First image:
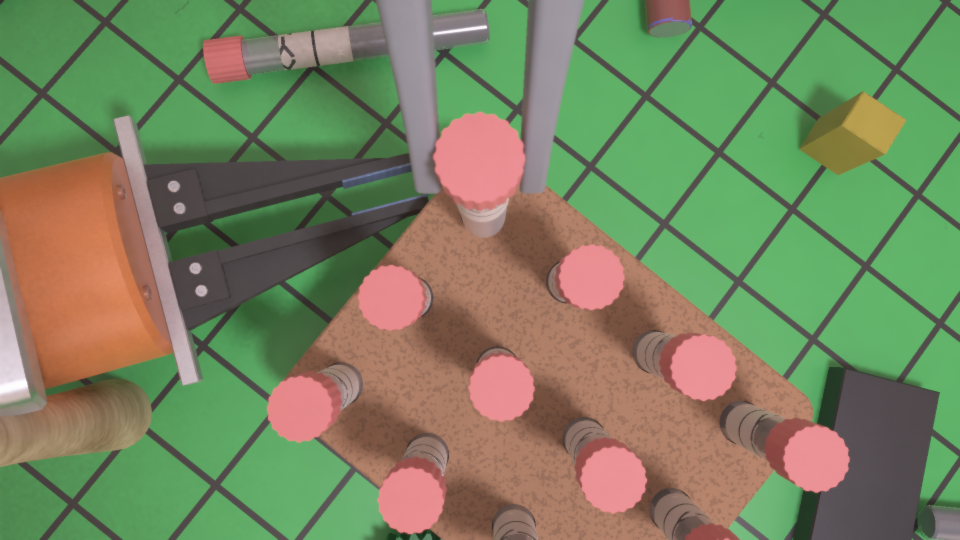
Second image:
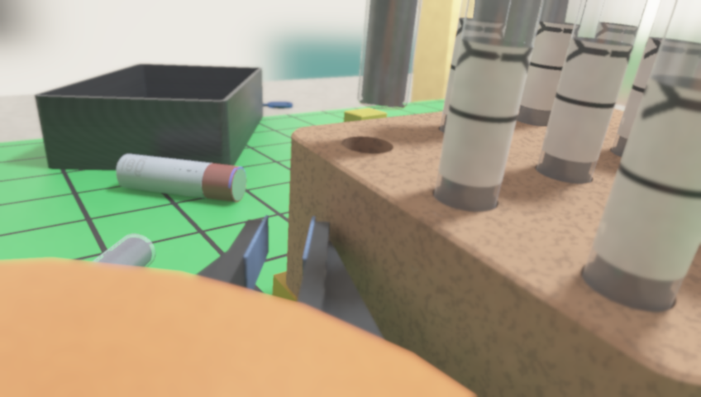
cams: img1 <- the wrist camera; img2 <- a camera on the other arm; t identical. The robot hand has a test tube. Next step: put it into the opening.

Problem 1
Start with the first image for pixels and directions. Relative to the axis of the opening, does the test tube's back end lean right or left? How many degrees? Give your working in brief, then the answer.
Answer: Tip at [483, 216]
50 mm back along its center line: [482, 198]
If it were straight, that would be at [483, 198]
The difference has a component of 1.4 px left
At about 3.77 px/mm, that's 1.4 / 3.77 = 0.4 mm
Its back end leans asin(0.4 / 50) = 0° that way
=> 0 deg

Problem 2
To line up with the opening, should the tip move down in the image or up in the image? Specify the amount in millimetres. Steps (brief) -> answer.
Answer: Tip at [483, 216], opening at [481, 211]
Gap along the axis ≈ 11.8 mm
Pushed straight in, it lands at [483, 220]
Its miss has a component of 8.1 px down in the image
Scale that way ≈ 2.94 px/mm
Offset = 8.1 / 2.94 = 2.8 mm
=> 2.8 mm up

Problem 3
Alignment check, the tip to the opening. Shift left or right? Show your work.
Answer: Tip at [483, 216], opening at [481, 211]
Gap along the axis ≈ 11.8 mm
Pushed straight in, it lands at [483, 220]
Its miss has a component of 2.2 px right
Scale that way ≈ 2.94 px/mm
Offset = 2.2 / 2.94 = 0.7 mm
=> Left
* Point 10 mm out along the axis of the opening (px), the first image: [481, 208]
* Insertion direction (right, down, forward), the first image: [0.00, 0.03, 1.00]
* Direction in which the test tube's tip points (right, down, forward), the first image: [0.01, 0.03, 1.00]
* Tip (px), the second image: [382, 104]
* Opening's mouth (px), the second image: [367, 144]
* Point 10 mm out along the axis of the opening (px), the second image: [371, 109]
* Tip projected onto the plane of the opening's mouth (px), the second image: [377, 145]
